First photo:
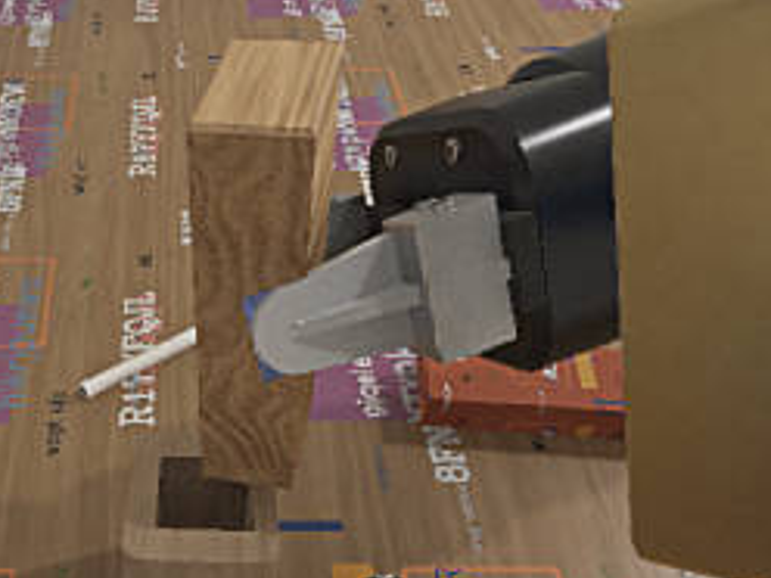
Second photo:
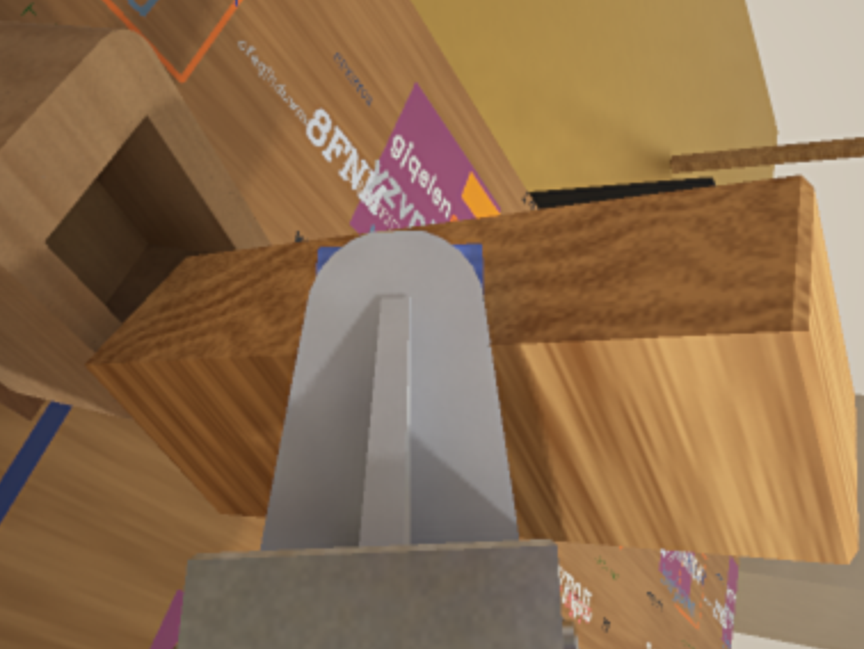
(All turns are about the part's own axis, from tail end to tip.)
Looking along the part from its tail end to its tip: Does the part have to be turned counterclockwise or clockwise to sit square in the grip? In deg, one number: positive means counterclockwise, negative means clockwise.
28
